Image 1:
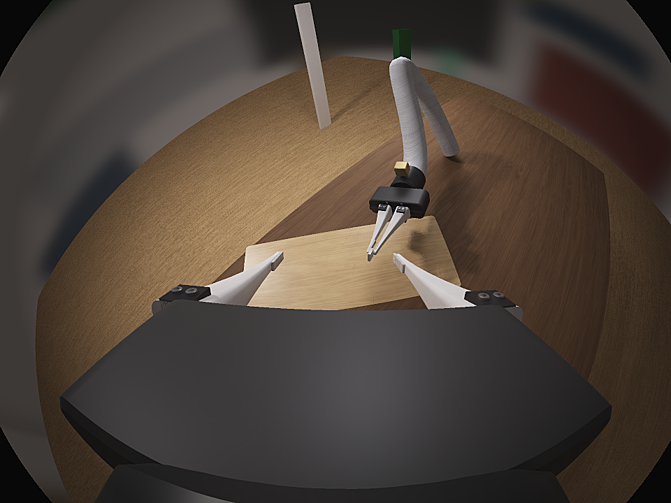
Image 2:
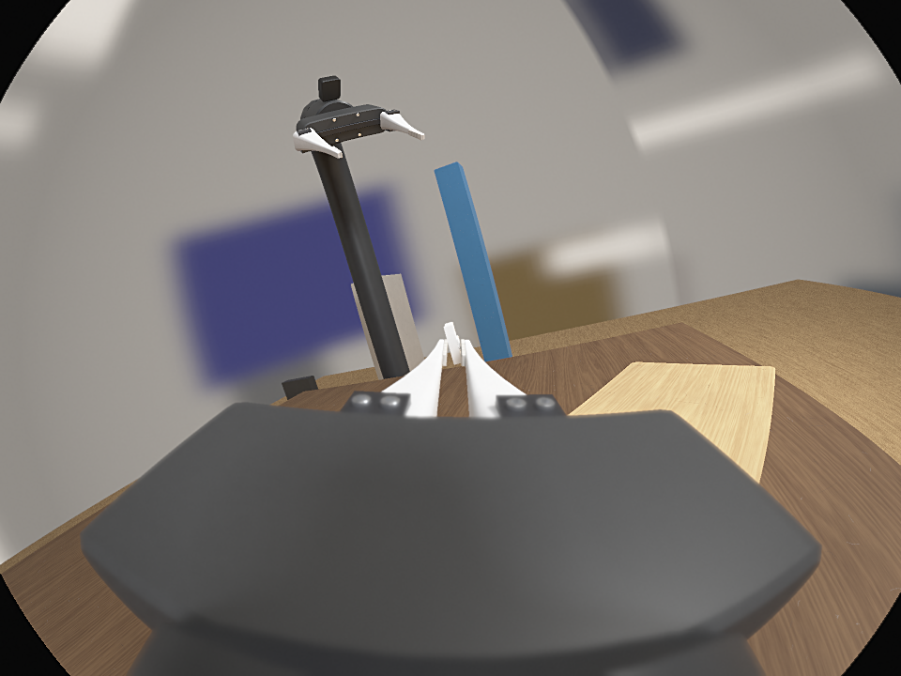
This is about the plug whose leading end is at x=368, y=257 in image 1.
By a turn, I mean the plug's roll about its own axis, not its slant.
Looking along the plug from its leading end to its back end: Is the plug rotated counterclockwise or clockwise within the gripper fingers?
Clockwise
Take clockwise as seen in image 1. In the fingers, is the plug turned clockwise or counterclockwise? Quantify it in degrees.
Clockwise, 16 degrees
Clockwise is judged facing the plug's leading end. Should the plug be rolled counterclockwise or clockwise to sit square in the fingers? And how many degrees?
Counterclockwise, 16 degrees
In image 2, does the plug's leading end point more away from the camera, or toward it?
Away
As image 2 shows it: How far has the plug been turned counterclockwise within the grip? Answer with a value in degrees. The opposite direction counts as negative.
+16
